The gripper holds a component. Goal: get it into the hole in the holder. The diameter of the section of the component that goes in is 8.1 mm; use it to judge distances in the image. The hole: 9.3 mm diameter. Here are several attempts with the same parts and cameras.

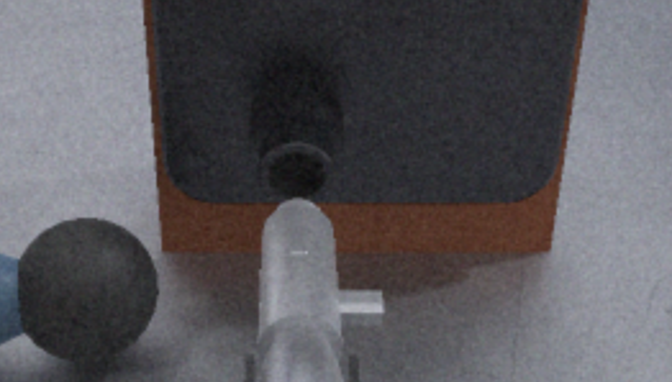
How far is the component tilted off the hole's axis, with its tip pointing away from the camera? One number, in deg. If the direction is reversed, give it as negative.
7

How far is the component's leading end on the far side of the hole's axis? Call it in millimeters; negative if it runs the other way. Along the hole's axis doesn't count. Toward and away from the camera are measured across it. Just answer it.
4

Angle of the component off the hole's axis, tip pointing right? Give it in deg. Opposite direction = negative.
0

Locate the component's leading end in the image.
(297, 219)

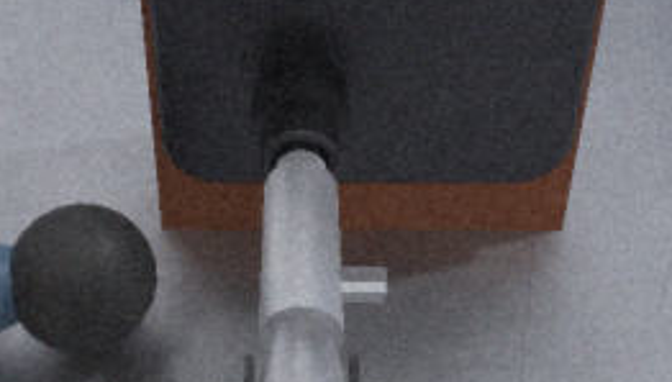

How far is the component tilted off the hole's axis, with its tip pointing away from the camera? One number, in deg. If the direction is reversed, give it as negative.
0

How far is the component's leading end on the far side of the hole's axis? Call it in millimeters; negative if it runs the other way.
0

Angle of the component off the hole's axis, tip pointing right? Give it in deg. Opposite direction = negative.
0

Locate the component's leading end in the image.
(300, 169)

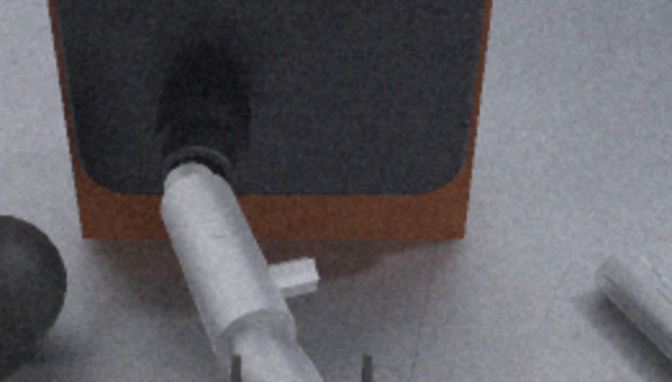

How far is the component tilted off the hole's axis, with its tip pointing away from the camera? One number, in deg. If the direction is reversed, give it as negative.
4

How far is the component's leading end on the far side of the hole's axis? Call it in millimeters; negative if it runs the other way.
-8

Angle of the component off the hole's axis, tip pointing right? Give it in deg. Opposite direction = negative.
-19

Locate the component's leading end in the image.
(188, 183)

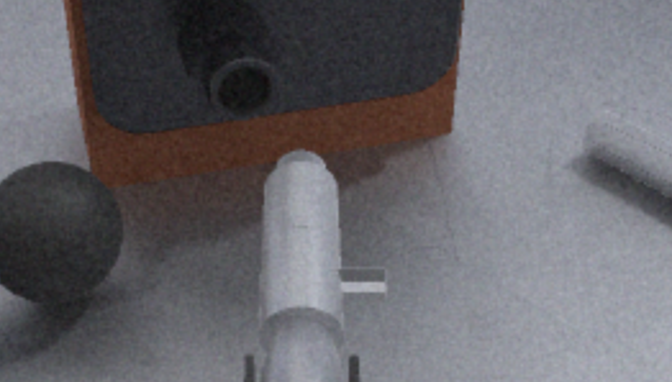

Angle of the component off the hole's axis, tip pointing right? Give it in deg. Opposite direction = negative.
15

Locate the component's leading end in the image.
(300, 169)

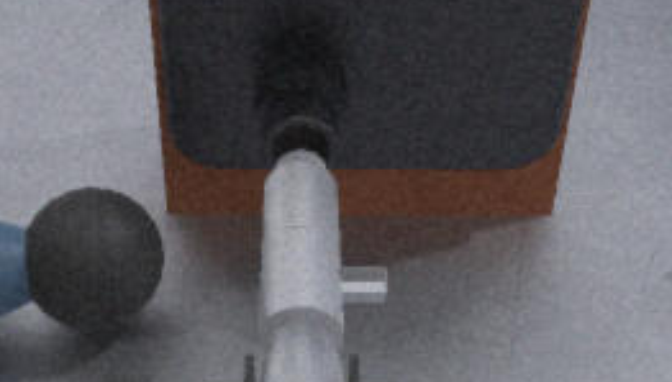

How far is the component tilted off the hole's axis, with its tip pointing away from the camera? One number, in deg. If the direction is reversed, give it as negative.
0

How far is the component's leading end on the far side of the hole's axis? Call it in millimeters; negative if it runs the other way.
-4

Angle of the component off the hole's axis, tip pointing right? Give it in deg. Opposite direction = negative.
0

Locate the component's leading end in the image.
(300, 169)

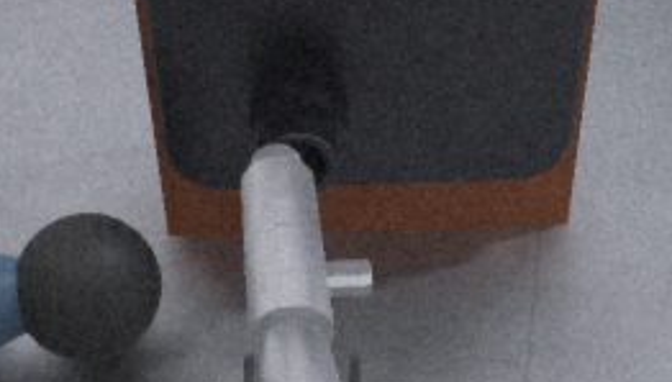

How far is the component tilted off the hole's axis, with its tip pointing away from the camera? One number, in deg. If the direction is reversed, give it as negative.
-2

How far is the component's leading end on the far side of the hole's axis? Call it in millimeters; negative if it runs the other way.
-3

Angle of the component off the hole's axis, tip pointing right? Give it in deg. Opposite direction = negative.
-4

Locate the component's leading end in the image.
(275, 163)

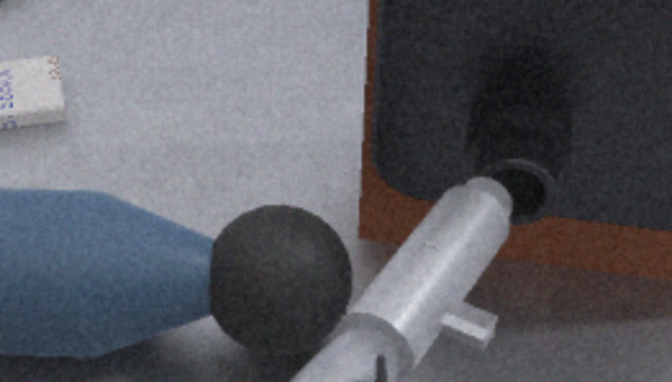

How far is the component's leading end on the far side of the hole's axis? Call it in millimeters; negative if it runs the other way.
0

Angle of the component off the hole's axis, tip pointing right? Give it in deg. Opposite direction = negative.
20

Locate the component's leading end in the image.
(488, 198)

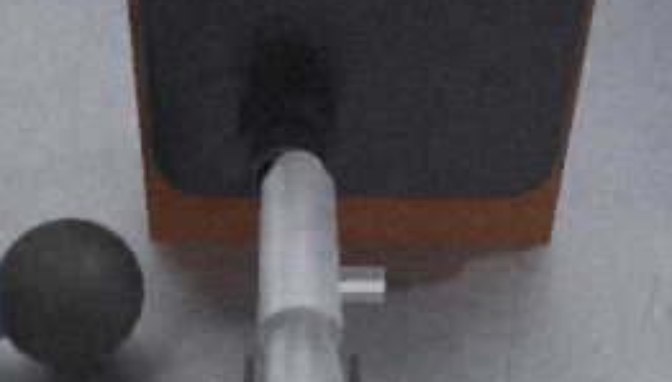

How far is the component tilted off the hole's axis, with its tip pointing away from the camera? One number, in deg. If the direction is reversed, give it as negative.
0

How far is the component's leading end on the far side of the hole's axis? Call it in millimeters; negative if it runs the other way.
-2

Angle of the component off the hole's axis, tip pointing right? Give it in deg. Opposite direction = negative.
-1

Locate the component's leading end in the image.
(297, 170)
